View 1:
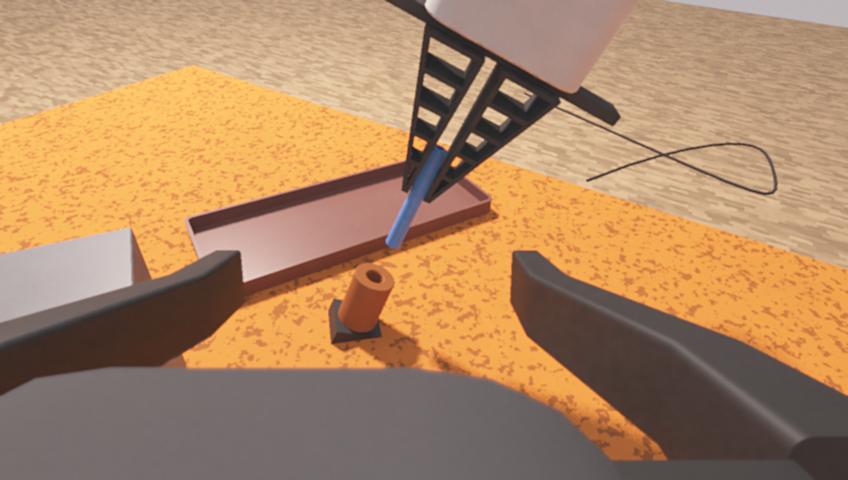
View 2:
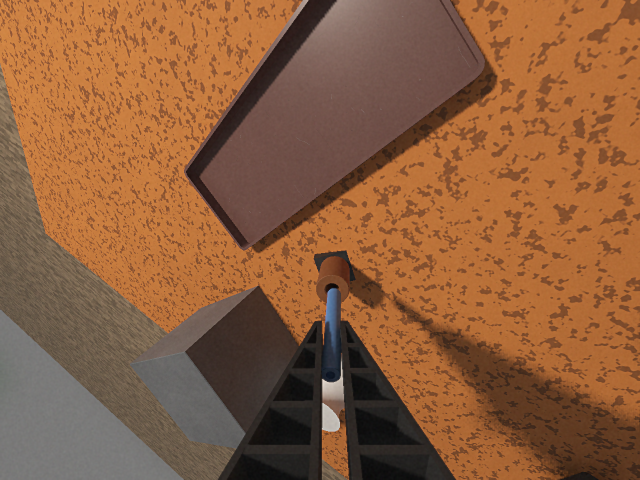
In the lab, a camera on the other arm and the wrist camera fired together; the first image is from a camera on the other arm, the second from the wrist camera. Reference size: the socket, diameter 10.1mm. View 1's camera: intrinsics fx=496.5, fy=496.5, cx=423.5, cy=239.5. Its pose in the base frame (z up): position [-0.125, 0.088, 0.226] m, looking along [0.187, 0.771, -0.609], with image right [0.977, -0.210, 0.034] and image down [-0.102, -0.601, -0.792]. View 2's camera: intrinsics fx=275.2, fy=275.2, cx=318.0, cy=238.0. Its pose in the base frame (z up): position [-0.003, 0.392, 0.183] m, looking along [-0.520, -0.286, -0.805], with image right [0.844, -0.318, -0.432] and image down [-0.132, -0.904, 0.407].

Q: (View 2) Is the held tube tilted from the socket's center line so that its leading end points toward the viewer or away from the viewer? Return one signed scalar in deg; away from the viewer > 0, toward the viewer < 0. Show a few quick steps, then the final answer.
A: If it were straight, the held tube would be seen about 31° from end-on
It's seen about 32° from end-on
Its tail end leans 32 - 31 = 1° away from the viewer, so its leading end points toward the viewer
So: -1

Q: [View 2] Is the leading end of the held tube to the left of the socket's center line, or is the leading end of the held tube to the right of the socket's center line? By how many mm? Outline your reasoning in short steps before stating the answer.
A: Leading end at [334, 294], socket at [332, 290]
Gap along the axis ≈ 19.5 mm
Pushed straight in, it lands at [335, 279]
Its miss has a component of 2.1 px to the right
Scale that way ≈ 1.42 px/mm
Offset = 2.1 / 1.42 = 1.5 mm
So: right, 1.5 mm

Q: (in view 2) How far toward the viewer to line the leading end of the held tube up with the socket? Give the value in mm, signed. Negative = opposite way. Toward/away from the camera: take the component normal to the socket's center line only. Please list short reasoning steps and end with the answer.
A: View 2: leading end at [334, 294], socket at [332, 290]
View 1: leading end at [392, 243], socket at [375, 276]
Let g be the gap along the axis, d the offset away from view 2's camera, and s the offset to the right in view 2
s ≈ 1.5 mm
In view 2 it looks 2.3 mm out along the axis: 0.51 g + 0.86 d - 0.01 s = 2.3
In view 1 it looks 20.8 mm out along the axis: 0.8 g - 0.59 d = 20.8
Solving: g = 19.5 mm, d = -8.9 mm
So: -8.9
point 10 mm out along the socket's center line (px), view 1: [381, 263]
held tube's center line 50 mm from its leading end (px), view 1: [428, 170]
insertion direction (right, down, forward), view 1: [-0.38, 0.78, 0.50]
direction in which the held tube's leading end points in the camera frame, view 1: [-0.40, 0.76, 0.51]
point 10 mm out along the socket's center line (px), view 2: [331, 297]
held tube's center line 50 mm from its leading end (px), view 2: [331, 351]
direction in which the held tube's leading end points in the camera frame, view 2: [0.08, -0.34, 0.94]
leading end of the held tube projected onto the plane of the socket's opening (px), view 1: [381, 269]

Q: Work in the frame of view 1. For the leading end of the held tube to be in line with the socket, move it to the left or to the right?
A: left

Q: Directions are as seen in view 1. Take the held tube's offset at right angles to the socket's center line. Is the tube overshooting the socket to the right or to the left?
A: right

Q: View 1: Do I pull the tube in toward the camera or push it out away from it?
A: Pull it in toward the camera, 8.7 mm.

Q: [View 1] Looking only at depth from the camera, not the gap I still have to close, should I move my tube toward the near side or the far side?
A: Toward the near side.

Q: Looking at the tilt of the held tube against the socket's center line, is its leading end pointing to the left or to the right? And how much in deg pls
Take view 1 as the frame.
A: left, 2°

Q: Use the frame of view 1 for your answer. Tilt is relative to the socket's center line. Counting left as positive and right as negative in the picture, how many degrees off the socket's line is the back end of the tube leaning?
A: -2°
